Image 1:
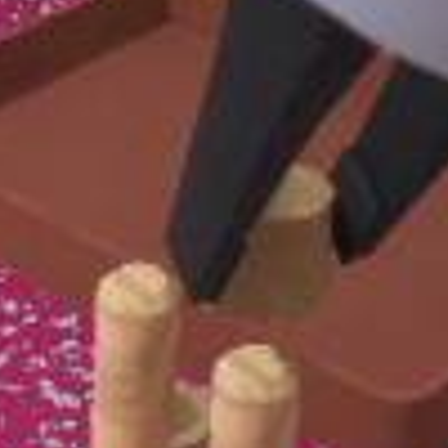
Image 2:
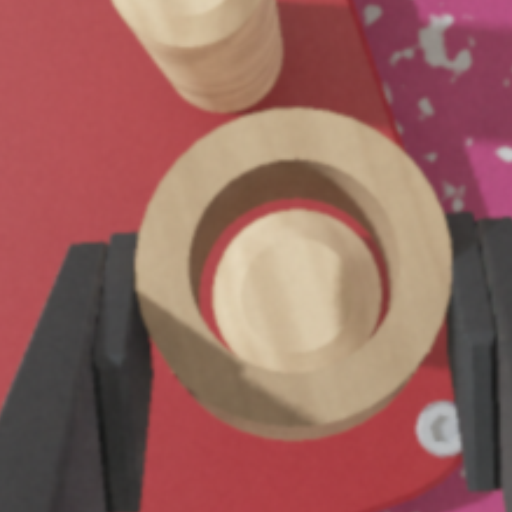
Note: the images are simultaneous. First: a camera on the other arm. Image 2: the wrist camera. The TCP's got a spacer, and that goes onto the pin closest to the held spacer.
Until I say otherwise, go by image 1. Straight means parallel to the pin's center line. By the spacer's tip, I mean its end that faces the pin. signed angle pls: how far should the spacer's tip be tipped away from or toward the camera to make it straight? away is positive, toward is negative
+6.6°
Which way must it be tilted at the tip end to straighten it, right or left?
left
